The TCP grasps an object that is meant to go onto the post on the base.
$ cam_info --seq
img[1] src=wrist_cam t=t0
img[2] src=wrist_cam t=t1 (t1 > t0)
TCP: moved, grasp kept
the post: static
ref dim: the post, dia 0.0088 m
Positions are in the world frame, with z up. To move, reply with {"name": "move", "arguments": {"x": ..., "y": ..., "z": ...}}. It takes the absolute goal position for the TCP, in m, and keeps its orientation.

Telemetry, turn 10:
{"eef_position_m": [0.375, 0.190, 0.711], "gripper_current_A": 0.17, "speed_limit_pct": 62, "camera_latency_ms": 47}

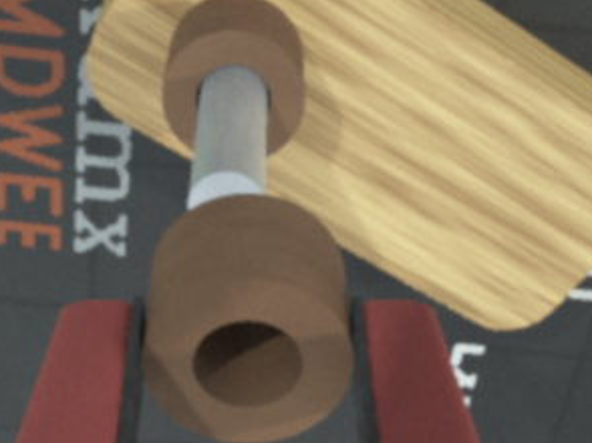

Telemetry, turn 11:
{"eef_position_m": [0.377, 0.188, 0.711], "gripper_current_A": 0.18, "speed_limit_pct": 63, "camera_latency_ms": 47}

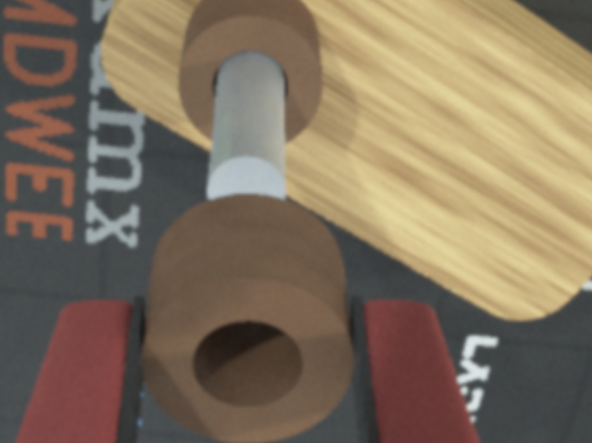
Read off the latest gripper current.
0.18 A

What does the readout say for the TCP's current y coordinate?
0.188 m
